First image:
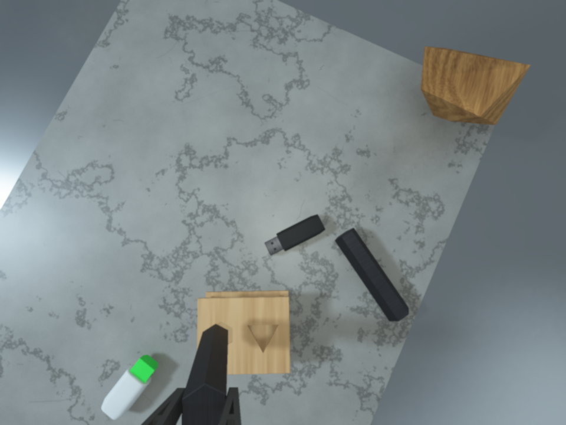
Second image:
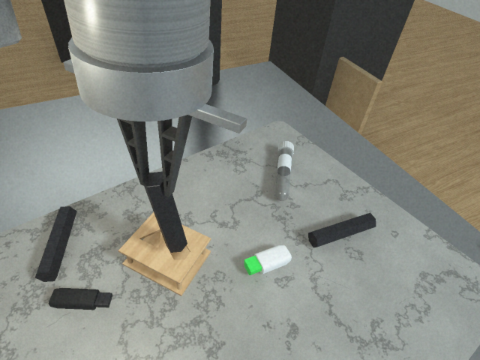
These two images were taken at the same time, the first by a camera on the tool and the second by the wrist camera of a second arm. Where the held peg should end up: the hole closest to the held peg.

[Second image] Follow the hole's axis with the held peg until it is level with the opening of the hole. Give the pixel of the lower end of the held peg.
(178, 254)

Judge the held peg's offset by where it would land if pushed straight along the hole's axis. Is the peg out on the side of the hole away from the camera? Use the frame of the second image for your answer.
No

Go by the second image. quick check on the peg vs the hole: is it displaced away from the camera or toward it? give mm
toward the camera, 3 mm

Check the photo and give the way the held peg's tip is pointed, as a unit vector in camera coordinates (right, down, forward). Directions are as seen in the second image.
[0.09, 0.76, 0.65]

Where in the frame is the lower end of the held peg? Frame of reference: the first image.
(215, 338)

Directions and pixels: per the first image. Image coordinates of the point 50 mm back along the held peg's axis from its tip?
(209, 374)

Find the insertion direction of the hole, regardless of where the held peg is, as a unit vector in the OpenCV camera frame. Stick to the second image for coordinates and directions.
[-0.07, 0.71, 0.70]

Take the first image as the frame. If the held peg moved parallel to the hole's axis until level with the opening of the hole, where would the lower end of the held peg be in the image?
(220, 330)

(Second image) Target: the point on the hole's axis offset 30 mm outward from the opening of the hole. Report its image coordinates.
(178, 232)

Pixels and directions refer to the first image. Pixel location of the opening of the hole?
(221, 335)

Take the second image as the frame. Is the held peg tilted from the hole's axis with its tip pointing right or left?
right

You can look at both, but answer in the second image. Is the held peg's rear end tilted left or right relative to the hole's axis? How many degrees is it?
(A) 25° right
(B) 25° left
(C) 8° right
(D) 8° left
D

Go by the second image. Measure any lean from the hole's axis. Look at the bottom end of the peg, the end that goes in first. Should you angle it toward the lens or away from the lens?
away

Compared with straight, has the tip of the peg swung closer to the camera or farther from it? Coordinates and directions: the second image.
closer

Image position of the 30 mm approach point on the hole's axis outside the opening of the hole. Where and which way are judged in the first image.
(210, 352)

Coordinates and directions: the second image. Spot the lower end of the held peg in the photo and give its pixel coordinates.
(177, 244)

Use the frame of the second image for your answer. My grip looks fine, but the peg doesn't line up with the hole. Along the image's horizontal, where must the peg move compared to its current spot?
To the right of it.

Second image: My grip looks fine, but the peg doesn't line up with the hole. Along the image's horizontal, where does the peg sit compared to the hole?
To the left of it.

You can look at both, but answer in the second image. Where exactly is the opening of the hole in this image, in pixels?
(180, 251)
